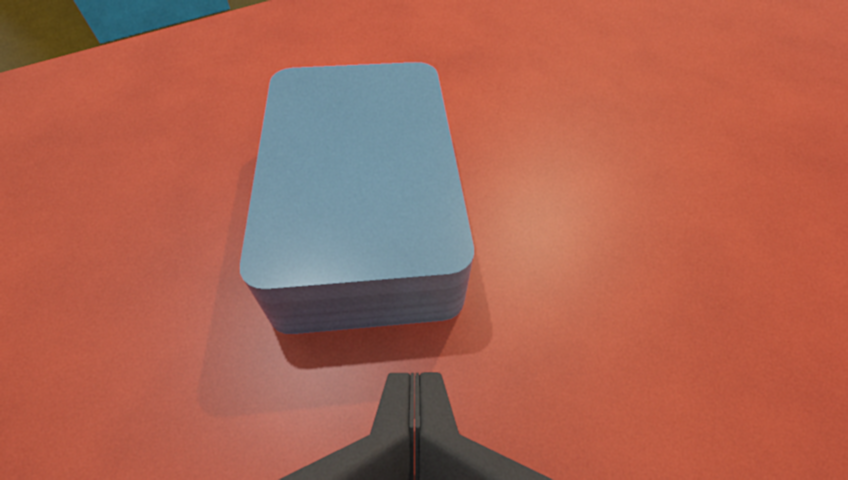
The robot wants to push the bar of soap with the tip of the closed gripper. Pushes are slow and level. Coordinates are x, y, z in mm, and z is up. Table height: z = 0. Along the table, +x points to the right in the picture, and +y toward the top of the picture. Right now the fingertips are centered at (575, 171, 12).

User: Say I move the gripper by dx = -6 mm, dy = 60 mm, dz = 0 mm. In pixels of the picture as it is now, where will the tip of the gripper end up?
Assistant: (398, 220)

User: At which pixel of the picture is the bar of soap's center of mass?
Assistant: (361, 182)

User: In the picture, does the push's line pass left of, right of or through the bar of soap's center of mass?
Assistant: Right of it

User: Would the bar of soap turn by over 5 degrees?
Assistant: Yes
